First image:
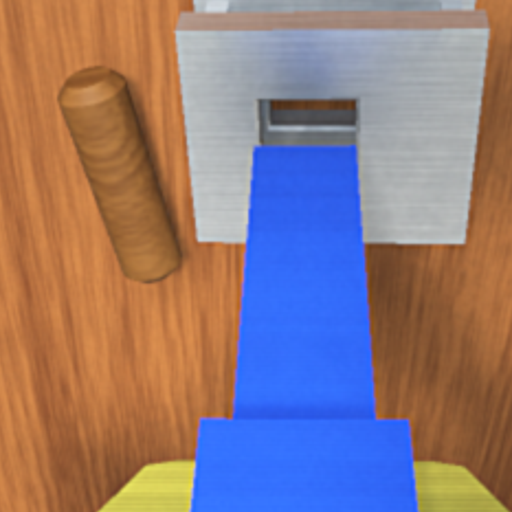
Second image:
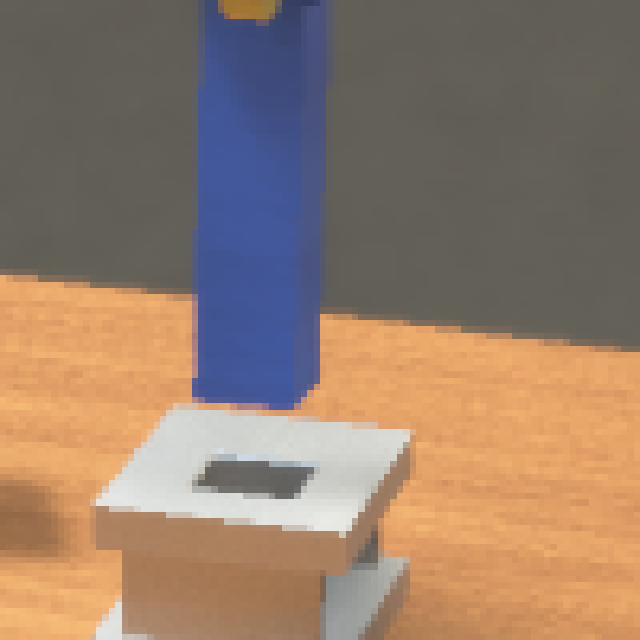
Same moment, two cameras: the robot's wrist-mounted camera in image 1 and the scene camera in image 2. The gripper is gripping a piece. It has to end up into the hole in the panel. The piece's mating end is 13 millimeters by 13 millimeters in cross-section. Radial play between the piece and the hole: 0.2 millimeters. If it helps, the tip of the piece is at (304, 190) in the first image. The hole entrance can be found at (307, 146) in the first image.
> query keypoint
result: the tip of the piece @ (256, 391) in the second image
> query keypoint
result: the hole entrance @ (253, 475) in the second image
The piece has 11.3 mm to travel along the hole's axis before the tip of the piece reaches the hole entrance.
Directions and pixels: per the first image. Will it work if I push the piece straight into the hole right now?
No. Tilt the piece's rear end 2.2° left, pivoting on its tip. Then slide it straight in.
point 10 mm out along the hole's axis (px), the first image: (304, 185)
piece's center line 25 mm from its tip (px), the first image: (304, 307)
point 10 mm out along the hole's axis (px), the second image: (255, 401)
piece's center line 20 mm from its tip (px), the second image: (260, 238)
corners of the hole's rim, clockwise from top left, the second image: (215, 453), (317, 464), (292, 498), (189, 487)
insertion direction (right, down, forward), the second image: [-0.05, 0.94, 0.34]
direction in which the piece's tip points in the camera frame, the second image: [-0.04, 0.95, 0.31]
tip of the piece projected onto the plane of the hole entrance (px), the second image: (254, 475)
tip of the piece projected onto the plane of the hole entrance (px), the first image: (308, 147)
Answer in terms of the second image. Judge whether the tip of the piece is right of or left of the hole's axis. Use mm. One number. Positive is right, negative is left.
0.1
